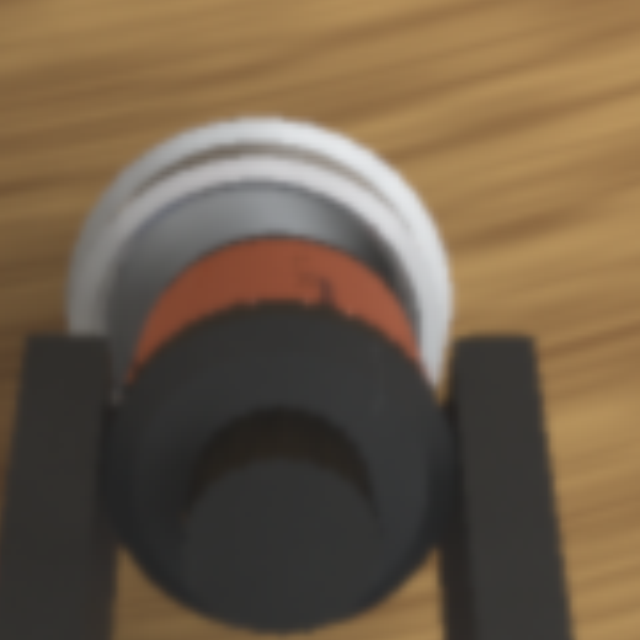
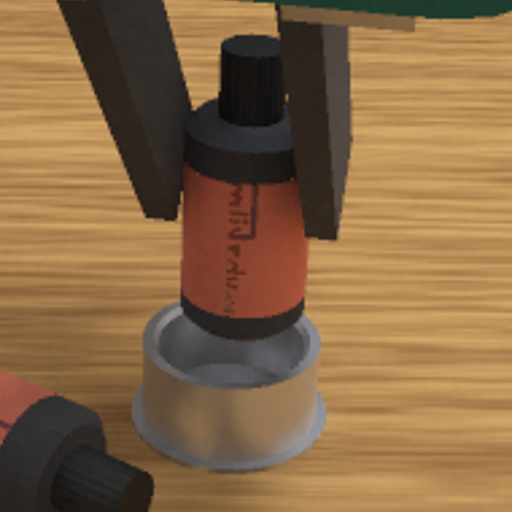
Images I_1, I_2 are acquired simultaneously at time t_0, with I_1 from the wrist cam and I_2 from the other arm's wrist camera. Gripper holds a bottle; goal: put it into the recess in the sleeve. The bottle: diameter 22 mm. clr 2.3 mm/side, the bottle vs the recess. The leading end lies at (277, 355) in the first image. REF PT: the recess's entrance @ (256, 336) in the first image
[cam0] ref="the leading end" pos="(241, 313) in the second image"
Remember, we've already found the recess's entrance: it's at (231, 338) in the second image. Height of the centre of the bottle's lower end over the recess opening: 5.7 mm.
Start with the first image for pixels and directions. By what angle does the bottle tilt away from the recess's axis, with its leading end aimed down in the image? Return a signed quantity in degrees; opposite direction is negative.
0
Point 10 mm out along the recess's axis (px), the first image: (255, 362)
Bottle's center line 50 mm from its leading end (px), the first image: (281, 547)
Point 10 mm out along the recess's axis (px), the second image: (233, 290)
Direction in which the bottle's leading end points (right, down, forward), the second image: [-0.04, 0.90, 0.44]
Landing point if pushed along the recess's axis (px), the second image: (240, 340)
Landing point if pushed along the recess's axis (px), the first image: (277, 340)

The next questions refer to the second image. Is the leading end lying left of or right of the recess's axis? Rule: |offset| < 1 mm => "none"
Right

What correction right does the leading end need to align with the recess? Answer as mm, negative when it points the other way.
-1.7
